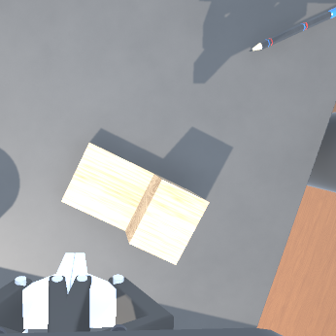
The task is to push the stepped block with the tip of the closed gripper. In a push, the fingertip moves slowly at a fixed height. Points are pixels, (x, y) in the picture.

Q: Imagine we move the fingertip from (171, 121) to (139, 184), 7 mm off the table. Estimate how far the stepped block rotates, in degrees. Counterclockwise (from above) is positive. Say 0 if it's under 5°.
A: 9

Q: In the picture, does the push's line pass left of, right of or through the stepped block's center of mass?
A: Left of it

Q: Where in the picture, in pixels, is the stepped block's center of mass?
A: (144, 206)

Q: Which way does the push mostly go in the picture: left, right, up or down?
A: down
